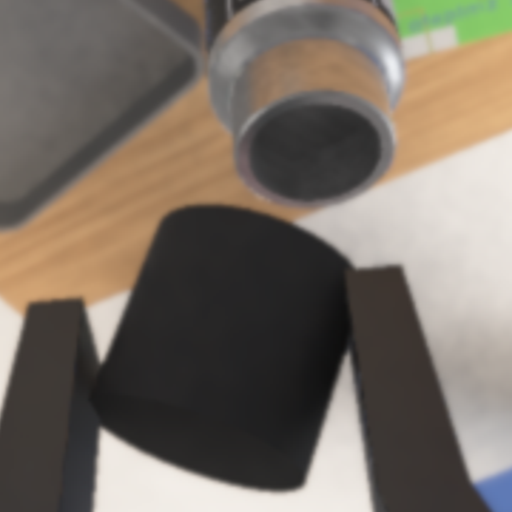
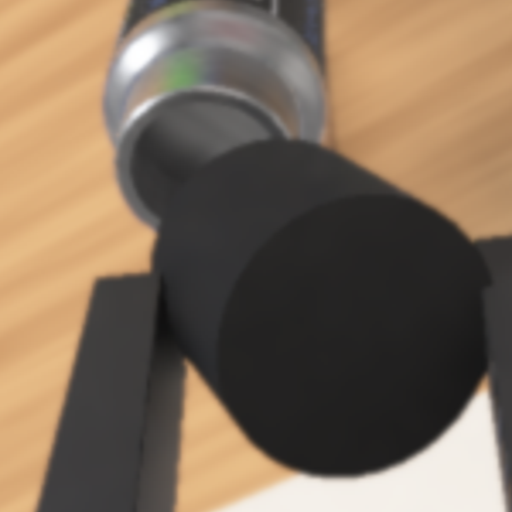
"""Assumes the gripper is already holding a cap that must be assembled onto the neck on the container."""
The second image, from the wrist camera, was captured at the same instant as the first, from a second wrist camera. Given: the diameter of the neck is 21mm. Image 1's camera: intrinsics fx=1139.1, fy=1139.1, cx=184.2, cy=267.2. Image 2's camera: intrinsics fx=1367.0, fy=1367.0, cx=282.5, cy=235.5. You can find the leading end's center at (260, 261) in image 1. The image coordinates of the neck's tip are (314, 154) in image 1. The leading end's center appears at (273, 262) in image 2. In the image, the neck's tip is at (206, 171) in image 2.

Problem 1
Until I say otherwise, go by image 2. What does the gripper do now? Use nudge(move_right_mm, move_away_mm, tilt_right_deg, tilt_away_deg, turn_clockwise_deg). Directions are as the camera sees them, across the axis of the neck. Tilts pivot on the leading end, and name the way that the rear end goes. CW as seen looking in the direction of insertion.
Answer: nudge(-8.0, 0.8, -18, 19, 0)

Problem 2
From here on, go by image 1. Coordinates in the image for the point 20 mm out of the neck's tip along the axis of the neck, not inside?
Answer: (329, 271)

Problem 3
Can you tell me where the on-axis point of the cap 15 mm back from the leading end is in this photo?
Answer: (219, 374)

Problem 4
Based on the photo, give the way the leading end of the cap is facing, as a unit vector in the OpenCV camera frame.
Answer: [0.33, -0.86, 0.39]

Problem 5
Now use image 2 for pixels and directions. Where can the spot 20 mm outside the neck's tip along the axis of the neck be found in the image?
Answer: (192, 271)

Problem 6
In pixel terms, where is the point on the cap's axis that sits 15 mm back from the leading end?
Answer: (325, 308)

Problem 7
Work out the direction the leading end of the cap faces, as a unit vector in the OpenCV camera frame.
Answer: [-0.32, -0.26, 0.91]

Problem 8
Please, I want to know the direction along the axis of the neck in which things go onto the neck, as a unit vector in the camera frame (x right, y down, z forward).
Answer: [0.02, -0.54, 0.84]

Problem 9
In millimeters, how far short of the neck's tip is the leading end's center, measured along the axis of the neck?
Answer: 18 mm

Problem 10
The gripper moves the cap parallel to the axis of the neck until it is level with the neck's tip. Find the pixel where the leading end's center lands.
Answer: (277, 171)

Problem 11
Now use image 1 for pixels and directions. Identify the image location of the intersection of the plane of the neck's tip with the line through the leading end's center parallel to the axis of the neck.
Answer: (252, 155)

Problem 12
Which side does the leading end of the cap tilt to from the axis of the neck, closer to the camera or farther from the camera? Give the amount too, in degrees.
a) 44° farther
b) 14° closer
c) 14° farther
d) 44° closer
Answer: b
